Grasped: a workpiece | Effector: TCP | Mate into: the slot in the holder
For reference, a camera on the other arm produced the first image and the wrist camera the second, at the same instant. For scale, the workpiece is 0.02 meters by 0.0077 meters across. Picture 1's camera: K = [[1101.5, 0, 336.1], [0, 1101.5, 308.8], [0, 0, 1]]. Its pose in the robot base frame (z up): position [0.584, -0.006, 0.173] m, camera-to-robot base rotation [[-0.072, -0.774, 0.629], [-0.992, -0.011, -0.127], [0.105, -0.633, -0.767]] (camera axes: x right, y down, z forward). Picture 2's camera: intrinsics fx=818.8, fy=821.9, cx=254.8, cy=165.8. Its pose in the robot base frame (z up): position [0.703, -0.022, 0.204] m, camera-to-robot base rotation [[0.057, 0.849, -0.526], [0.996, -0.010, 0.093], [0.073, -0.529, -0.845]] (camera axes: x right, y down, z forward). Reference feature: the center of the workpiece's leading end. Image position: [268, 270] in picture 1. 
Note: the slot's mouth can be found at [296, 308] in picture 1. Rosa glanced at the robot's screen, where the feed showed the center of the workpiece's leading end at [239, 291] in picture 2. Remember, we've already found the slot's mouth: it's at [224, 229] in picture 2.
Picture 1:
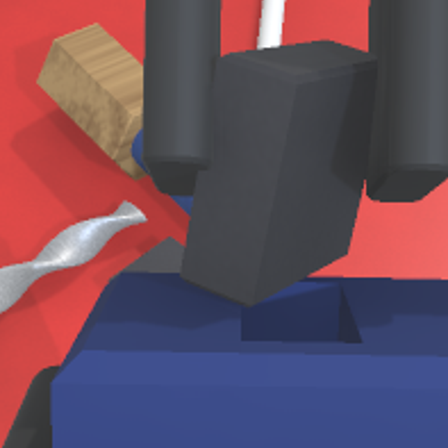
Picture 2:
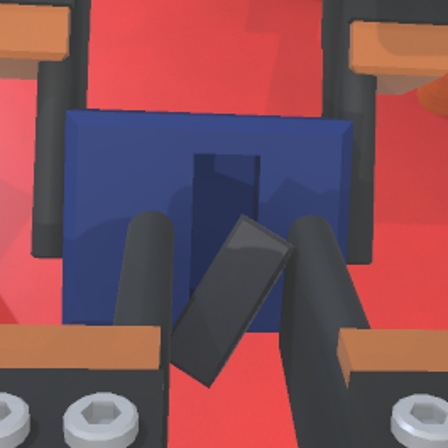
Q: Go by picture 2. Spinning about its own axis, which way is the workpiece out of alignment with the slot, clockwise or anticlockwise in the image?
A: It's out clockwise.

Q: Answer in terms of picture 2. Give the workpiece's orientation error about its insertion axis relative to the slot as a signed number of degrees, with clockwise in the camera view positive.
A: 30°

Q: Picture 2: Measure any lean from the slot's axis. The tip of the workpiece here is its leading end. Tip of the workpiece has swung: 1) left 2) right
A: 2

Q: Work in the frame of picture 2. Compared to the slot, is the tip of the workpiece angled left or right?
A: Right.

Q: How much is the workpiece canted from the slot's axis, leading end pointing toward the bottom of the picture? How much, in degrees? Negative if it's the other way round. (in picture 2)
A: 11

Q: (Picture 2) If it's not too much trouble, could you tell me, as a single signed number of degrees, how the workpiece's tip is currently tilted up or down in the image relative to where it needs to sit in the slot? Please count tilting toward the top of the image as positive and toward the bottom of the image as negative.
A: -11°

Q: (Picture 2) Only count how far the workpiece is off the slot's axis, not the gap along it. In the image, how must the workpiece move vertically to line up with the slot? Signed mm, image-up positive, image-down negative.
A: +9.1 mm

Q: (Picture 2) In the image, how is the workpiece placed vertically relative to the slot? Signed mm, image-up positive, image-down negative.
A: -9.1 mm

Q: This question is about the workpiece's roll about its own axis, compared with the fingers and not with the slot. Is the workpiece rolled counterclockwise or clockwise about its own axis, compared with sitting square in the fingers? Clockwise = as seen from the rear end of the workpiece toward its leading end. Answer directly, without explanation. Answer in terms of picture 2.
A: Clockwise

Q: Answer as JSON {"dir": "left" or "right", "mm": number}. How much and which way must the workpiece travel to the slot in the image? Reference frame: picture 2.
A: {"dir": "left", "mm": 2.0}

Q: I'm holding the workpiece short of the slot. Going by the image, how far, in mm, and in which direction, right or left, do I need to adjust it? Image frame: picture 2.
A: 2.0 mm, left
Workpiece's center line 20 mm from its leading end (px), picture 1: [310, 69]
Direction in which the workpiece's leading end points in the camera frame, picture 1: [-0.21, 0.90, 0.39]
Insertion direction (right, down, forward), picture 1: [-0.04, 0.97, 0.24]
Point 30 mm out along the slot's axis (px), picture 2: [239, 271]
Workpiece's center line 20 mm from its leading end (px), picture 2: [226, 300]
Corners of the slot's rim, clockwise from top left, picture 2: [193, 153], [260, 155], [254, 303], [189, 302]
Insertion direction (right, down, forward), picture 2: [-0.09, -0.08, 0.99]
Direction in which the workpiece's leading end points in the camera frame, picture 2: [0.06, 0.10, 0.99]
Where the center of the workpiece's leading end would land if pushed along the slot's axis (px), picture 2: [238, 289]
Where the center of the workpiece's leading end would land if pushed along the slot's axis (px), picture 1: [267, 286]

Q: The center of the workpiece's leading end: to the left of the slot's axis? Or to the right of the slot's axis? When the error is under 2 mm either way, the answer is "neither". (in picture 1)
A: Left

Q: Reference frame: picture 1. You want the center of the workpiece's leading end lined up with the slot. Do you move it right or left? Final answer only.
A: Right
